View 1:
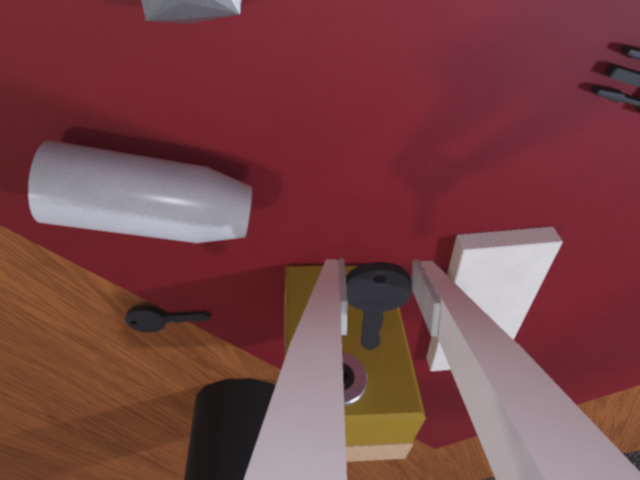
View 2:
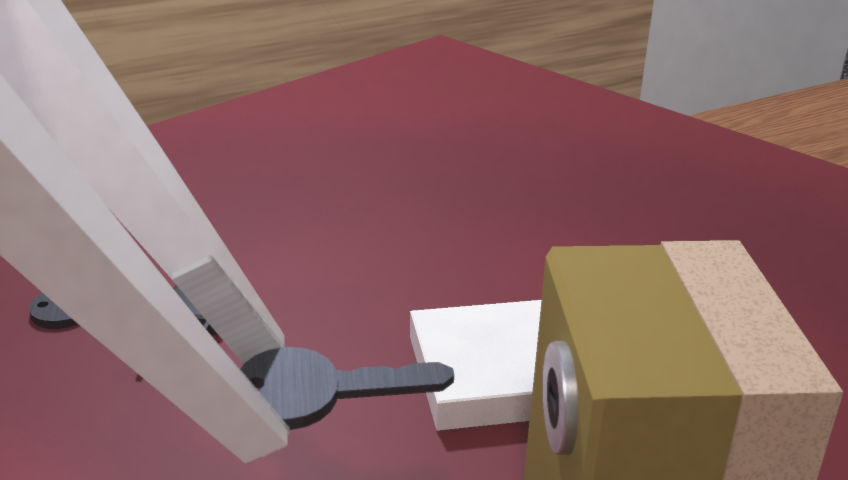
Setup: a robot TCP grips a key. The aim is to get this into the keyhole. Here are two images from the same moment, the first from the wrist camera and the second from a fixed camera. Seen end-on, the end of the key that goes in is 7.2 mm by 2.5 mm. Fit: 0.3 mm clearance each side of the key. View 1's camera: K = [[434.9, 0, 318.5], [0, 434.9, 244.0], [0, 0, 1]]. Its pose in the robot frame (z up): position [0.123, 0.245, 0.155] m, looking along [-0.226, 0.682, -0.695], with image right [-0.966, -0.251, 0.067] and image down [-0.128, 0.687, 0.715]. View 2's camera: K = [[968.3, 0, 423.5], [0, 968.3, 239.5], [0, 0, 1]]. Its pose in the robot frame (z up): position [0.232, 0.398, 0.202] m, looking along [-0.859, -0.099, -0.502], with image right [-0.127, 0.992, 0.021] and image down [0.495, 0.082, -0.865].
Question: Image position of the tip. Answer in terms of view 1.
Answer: (369, 347)
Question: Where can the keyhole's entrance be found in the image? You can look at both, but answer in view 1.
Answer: (339, 376)
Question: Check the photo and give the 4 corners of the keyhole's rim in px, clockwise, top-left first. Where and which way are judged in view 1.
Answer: (329, 373), (347, 372), (348, 379), (330, 379)
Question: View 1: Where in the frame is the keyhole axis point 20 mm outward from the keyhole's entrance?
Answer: (344, 351)
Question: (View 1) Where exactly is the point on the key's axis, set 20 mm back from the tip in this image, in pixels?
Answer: (373, 317)
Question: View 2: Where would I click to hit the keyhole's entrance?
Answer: (552, 397)
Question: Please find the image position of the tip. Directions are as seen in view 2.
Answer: (453, 375)
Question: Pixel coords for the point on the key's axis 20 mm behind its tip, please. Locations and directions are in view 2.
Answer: (365, 381)
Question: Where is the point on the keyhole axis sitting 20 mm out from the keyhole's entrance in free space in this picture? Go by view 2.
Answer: (461, 400)
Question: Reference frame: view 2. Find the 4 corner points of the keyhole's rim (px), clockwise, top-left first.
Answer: (550, 381), (556, 404), (555, 415), (549, 392)
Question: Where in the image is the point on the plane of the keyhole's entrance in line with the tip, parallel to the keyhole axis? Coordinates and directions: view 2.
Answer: (544, 373)
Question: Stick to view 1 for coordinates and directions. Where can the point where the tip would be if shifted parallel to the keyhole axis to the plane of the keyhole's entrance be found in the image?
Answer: (362, 372)
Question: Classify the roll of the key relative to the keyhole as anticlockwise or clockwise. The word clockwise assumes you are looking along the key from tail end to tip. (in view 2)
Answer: Clockwise
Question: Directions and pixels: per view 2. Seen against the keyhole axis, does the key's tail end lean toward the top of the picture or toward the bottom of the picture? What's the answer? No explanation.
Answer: Down
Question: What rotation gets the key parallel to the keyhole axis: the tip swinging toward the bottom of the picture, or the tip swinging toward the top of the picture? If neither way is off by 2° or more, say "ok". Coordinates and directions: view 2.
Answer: Down
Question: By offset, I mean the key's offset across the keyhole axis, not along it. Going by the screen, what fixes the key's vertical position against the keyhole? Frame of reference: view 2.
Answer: Bring it lower
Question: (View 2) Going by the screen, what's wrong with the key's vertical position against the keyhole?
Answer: It's high
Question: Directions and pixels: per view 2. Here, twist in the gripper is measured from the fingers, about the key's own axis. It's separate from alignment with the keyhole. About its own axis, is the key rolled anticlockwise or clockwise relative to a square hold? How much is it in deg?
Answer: 0°
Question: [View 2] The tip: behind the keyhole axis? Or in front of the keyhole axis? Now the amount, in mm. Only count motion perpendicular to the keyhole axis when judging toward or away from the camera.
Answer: 8.8 mm behind
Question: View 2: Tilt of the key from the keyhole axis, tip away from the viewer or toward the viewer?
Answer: Away
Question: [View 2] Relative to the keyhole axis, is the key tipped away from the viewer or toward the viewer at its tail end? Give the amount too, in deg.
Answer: 3° toward
